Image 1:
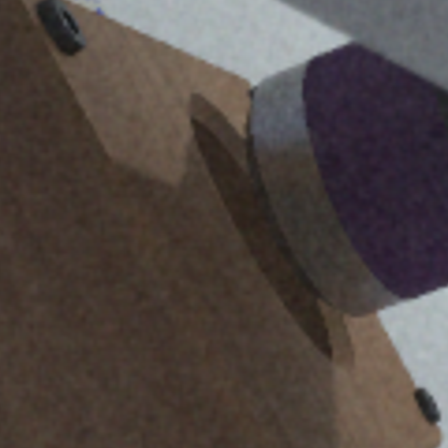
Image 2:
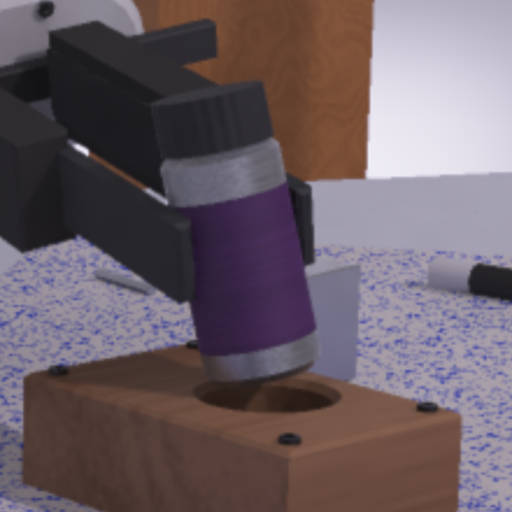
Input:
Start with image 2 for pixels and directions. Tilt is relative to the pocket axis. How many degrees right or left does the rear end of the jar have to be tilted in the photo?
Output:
13° right.

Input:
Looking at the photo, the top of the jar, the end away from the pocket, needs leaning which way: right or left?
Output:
right

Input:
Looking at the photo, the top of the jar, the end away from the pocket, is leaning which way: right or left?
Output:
left

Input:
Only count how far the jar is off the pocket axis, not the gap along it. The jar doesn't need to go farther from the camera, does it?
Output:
No, it doesn't.

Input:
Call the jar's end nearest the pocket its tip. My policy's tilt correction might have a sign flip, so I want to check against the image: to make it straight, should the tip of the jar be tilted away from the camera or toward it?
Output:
The tip should be tilted away from the camera.

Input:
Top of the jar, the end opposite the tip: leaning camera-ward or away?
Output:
Away
